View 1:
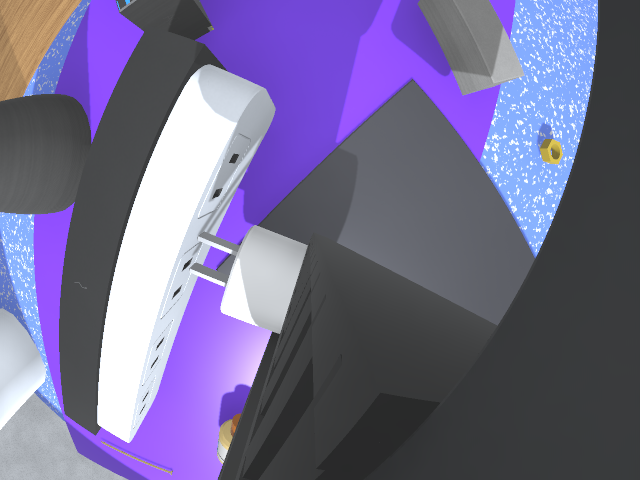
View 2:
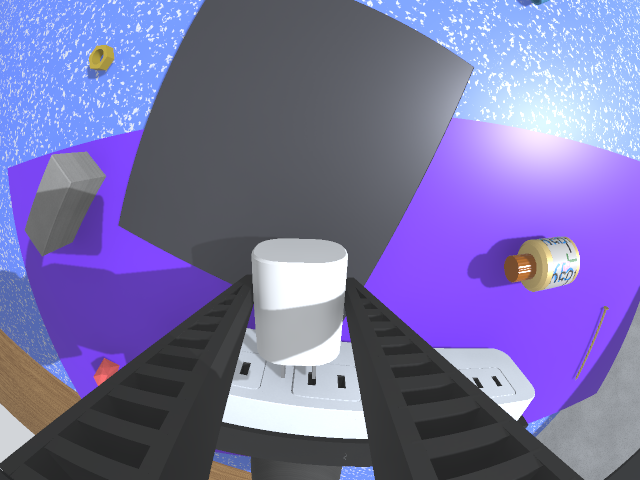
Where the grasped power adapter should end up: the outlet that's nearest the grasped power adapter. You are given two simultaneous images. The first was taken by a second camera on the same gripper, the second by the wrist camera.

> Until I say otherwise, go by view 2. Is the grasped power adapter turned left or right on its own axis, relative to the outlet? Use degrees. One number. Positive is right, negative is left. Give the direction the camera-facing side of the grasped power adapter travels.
2.1
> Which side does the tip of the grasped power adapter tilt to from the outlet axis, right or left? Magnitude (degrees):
6.4° right
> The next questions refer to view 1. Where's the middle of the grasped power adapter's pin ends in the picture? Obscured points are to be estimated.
(195, 251)
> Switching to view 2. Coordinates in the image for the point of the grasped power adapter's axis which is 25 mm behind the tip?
(298, 326)
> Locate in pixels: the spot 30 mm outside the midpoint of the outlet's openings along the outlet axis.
(340, 323)
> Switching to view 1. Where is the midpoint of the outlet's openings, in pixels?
(182, 278)
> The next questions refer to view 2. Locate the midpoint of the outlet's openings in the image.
(326, 380)
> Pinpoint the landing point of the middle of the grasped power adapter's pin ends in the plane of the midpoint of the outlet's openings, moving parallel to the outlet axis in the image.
(298, 375)
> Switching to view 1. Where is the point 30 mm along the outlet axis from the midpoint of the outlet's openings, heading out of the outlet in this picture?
(253, 315)
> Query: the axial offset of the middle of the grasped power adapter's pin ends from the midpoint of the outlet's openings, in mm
0.9
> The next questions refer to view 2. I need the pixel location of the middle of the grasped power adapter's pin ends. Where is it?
(298, 374)
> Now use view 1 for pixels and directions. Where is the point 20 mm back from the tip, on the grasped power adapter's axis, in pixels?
(246, 272)
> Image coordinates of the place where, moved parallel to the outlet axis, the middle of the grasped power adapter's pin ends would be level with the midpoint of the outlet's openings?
(193, 250)
